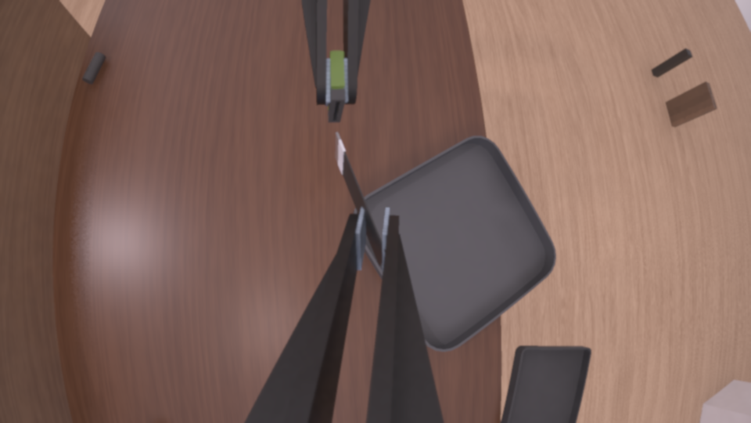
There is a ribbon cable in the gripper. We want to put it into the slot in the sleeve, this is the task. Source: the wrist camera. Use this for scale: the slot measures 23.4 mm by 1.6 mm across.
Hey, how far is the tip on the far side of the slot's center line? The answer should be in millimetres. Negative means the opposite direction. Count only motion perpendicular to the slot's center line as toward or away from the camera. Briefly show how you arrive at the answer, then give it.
Tip at x=336, y=145, slot at x=336, y=112
Gap along the axis ≈ 14.5 mm
Pushed straight in, it lands at x=335, y=115
Its miss has a component of 3.8 px to the far side
Scale that way ≈ 0.79 px/mm
Offset = 3.8 / 0.79 = 4.8 mm
Answer: +4.8

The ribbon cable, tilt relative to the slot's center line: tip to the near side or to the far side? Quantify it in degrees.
Far side, 13 deg

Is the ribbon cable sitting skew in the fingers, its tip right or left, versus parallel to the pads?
Left

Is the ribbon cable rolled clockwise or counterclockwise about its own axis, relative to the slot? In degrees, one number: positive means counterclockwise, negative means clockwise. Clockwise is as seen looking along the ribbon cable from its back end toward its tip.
+1

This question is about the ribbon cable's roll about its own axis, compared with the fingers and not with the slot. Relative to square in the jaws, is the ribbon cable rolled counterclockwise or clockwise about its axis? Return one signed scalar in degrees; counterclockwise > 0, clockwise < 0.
-10

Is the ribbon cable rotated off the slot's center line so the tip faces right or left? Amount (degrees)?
Left, 16 deg

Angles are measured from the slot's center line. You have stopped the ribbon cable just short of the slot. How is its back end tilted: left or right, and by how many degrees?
Right, 16°
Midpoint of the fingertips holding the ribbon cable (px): x=375, y=225
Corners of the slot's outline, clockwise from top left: x=336, y=101, x=340, y=101, x=336, y=120, x=332, y=121
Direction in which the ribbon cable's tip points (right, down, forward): [-0.38, -0.89, 0.26]
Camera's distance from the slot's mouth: 16.3 cm
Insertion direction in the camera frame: [-0.07, -0.99, 0.08]
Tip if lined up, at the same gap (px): x=337, y=142
